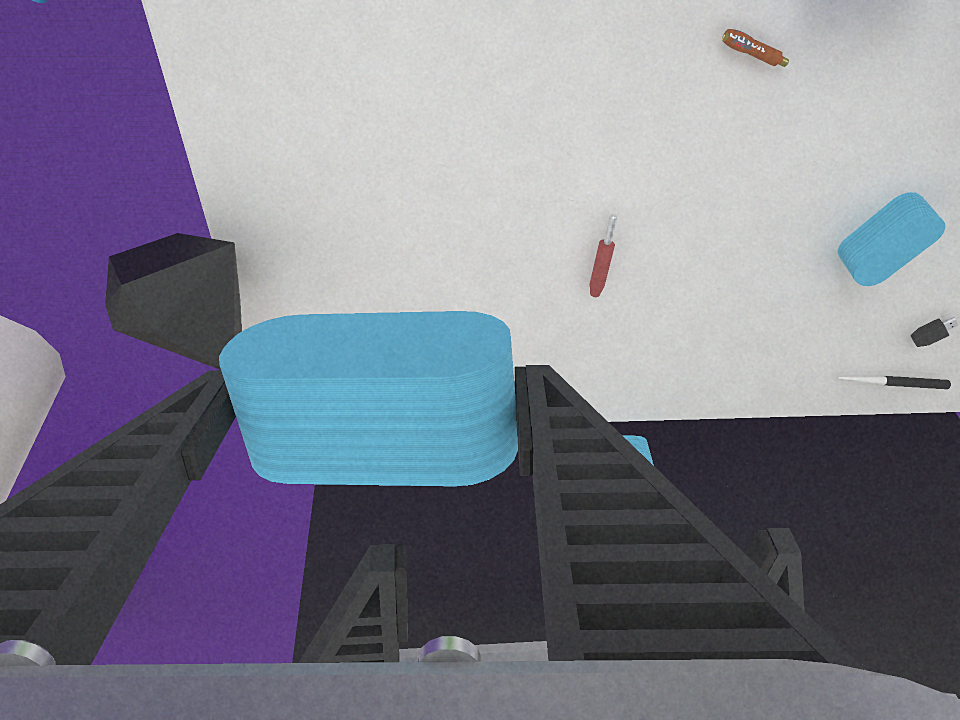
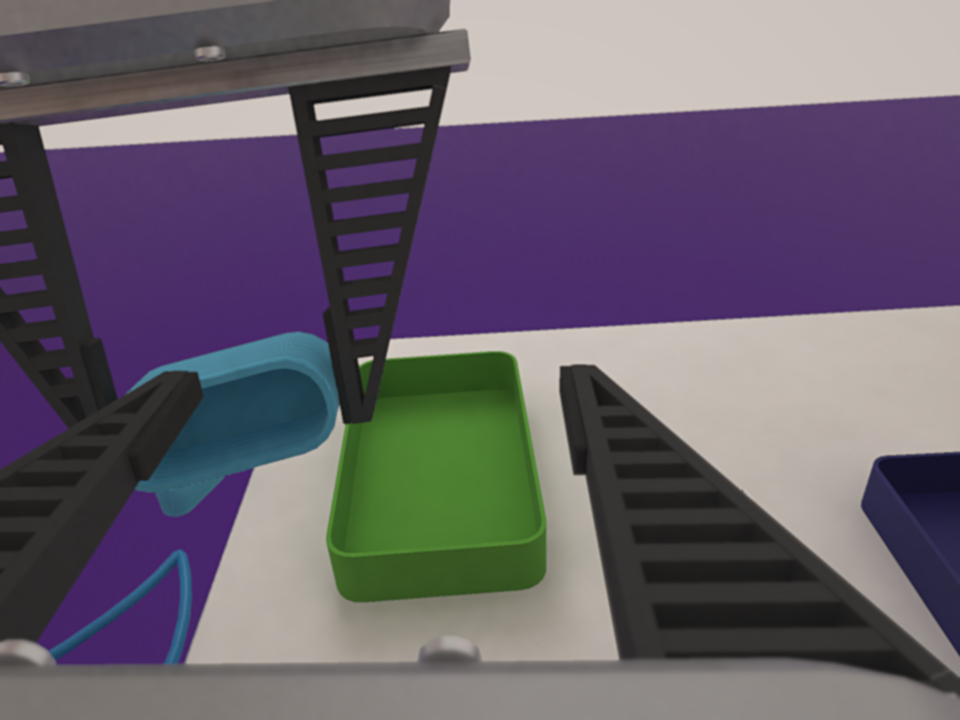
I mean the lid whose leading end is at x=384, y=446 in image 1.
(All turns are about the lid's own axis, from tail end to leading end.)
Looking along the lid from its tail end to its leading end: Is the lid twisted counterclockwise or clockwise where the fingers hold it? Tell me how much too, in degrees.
clockwise, 6.7°
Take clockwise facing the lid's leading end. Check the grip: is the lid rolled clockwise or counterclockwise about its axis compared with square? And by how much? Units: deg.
counterclockwise, 6.7°
